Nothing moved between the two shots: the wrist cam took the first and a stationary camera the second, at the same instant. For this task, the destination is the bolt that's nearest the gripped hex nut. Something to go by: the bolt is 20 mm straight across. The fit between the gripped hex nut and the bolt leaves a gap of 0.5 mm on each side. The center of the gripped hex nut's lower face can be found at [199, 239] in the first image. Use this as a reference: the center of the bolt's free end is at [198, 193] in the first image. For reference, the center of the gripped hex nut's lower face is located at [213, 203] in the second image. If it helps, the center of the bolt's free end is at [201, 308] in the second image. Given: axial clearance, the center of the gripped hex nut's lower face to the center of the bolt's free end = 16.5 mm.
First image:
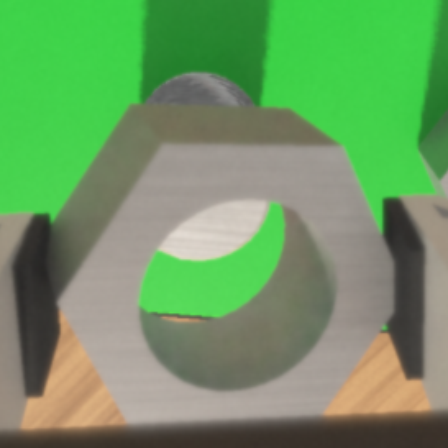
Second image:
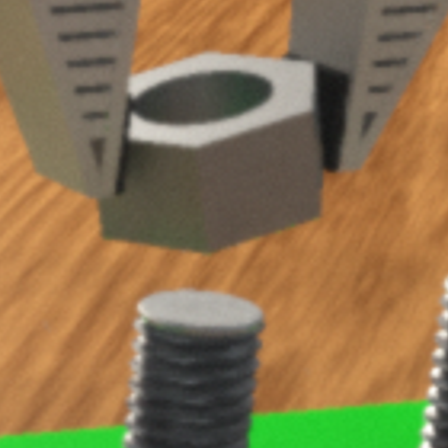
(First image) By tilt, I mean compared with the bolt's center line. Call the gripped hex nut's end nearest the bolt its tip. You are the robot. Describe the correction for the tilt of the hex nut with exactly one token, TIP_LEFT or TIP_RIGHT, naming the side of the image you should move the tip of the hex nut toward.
TIP_RIGHT
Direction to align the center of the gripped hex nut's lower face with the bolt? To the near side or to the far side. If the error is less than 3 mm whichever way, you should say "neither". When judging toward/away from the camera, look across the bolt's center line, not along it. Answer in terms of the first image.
neither
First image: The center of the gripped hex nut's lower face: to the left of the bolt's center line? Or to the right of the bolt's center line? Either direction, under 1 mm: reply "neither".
neither
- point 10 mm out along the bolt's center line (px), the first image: [198, 220]
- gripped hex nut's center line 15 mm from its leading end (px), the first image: [235, 289]
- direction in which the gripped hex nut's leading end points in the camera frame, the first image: [-0.26, -0.26, 0.93]
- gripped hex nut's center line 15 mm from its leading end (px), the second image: [203, 110]
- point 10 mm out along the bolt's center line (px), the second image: [208, 244]
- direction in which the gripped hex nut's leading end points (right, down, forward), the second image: [0.20, 0.85, 0.49]
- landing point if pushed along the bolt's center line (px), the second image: [201, 308]
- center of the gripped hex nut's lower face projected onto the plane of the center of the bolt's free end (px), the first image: [199, 192]
